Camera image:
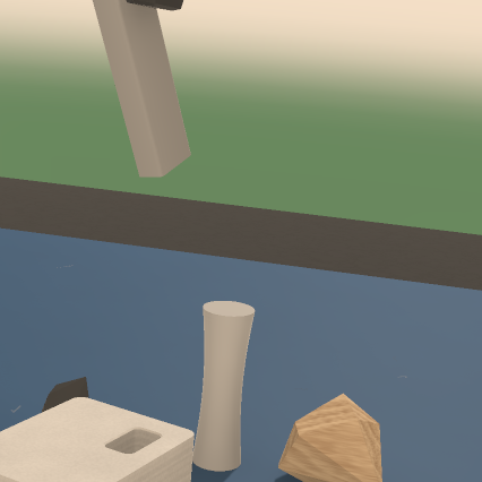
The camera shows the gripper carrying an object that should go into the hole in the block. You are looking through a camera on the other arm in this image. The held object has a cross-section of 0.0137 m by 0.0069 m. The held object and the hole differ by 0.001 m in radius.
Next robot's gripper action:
Swing the object's tail end 17° right and 9° farther from the camera, pivoting on its lower end. Shift the object 4.6 mm left and 3.3 mm farther from the camera. Then slide it straight in.
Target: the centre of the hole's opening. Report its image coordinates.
(133, 440)
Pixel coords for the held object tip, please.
(165, 165)
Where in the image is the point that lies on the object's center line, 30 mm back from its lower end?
(133, 35)
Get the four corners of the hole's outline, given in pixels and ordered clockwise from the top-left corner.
(101, 445), (136, 426), (163, 435), (129, 454)
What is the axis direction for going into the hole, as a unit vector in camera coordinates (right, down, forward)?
[-0.08, 0.92, 0.38]
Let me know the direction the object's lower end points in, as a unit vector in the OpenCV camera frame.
[0.20, 0.82, 0.53]
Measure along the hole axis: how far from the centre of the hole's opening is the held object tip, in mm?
72.8 mm
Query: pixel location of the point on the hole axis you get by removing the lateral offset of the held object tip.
(146, 161)
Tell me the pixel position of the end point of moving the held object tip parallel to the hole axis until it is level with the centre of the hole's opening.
(150, 446)
